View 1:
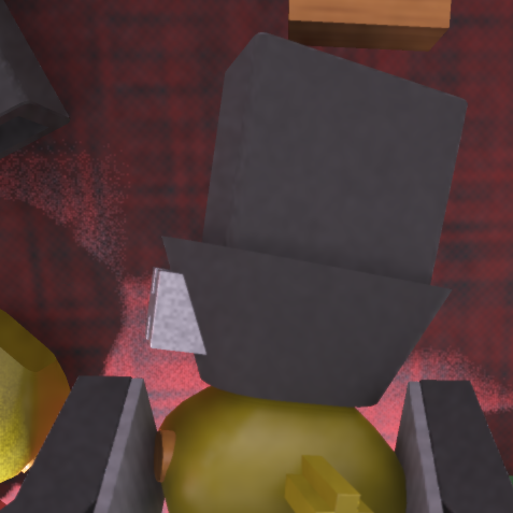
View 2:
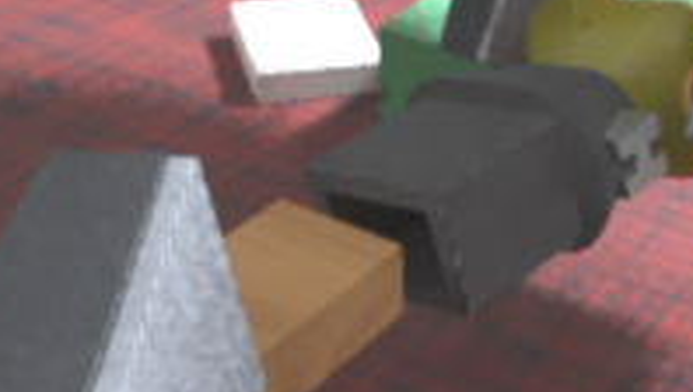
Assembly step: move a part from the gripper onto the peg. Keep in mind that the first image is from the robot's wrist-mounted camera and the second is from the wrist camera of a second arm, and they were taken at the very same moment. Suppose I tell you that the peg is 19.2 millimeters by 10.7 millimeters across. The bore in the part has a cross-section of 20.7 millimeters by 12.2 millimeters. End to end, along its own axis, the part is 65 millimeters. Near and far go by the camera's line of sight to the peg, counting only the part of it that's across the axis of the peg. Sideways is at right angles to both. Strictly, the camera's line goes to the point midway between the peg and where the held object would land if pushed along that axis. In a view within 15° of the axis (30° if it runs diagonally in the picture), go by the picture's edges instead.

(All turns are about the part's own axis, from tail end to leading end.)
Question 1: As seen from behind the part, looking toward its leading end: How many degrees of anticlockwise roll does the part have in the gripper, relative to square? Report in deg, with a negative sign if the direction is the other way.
-18.3
